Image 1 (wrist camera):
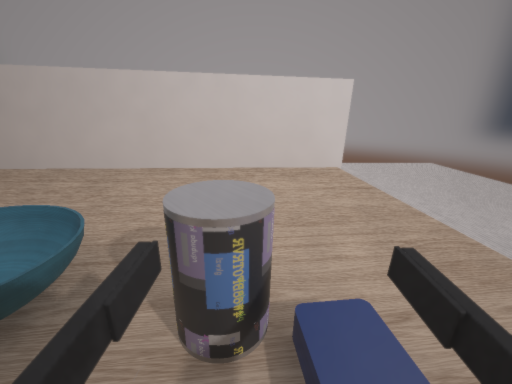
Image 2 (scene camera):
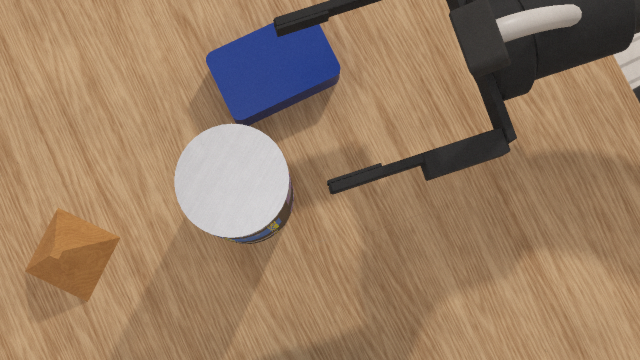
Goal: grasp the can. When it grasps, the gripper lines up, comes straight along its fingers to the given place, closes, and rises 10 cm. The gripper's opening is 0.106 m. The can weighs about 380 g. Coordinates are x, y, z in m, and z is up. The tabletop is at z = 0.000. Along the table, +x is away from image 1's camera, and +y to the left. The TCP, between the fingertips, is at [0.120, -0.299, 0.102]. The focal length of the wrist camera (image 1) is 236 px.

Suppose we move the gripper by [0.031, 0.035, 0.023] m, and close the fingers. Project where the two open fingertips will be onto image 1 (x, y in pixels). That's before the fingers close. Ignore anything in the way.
[113, 184] and [306, 189]

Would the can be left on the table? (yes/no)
yes

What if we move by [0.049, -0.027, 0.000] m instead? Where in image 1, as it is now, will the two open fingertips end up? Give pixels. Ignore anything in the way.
[229, 212] and [390, 216]

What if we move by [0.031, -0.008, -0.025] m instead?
[196, 260] and [366, 264]
